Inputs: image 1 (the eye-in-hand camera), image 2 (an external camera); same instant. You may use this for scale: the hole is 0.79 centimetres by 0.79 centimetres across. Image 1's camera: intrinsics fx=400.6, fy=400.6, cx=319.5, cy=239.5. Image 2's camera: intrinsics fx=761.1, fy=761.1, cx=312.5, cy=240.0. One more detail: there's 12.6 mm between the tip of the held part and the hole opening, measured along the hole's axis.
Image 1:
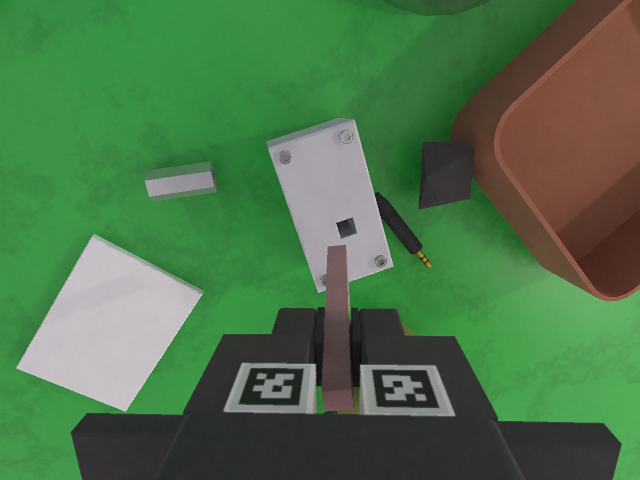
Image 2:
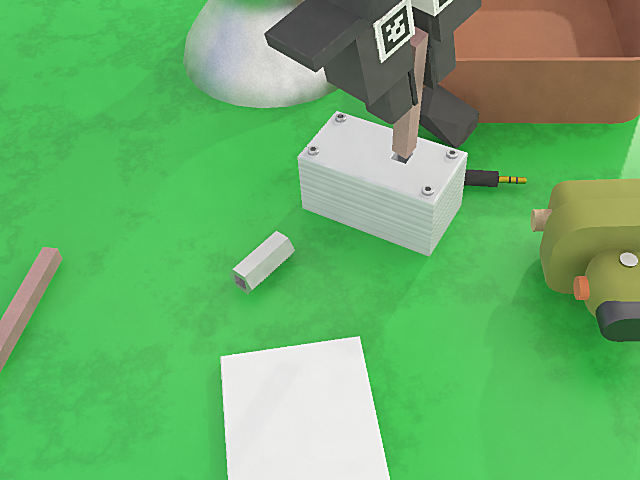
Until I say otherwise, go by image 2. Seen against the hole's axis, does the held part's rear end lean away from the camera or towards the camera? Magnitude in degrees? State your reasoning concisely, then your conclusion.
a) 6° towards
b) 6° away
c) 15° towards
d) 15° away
Tip at (404, 148)
50 mm back along its center line: (409, 77)
If it were straight, that would be at (407, 53)
The difference has a component of 20.5 px towards the camera
At about 1.54 px/mm, that's 20.5 / 1.54 = 13.3 mm
Its rear end leans asin(13.3 / 50) = 15° that way, so its tip points away from the camera
Answer: c
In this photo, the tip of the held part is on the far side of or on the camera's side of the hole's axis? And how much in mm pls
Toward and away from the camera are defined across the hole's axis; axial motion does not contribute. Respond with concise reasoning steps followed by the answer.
Image 2: tip at (404, 148), hole at (401, 155)
Image 1: tip at (337, 253), hole at (346, 228)
Let g be the gap along the axis, d the offset away from image 2's camera, and s the offset to the right in image 2
s ≈ 1.0 mm
In image 2 it looks 3.0 mm out along the axis: 0.74 g + 0.67 d = 3.0
In image 1 it looks -9.4 mm across the axis (right is positive): 1.0 d + 0.09 s = -9.4
Solving: g = 12.6 mm, d = -9.5 mm
Answer: camera's side, 9.5 mm
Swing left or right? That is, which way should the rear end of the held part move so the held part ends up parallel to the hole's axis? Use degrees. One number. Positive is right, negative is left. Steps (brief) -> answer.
Tip at (404, 148)
50 mm back along its center line: (409, 77)
If it were straight, that would be at (407, 53)
The difference has a component of 2.9 px right
At about 2.59 px/mm, that's 2.9 / 2.59 = 1.1 mm
Its rear end leans asin(1.1 / 50) = 1° that way, so its tip points left
Answer: -1
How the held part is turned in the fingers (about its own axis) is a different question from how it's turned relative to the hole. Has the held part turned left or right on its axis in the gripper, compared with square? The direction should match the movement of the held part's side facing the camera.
right
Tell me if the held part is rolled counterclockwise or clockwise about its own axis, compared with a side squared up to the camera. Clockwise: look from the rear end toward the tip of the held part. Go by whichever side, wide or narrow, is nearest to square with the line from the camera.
clockwise
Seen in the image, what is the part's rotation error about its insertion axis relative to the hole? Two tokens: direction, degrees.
clockwise 9
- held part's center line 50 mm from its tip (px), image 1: (337, 336)
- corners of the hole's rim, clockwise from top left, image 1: (336, 223), (352, 217), (357, 233), (341, 239)
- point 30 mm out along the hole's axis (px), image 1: (363, 250)
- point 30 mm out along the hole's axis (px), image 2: (403, 104)
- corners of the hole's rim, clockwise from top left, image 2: (397, 148), (413, 153), (405, 163), (390, 158)
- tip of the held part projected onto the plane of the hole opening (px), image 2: (403, 169)
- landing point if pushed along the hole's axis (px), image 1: (332, 243)
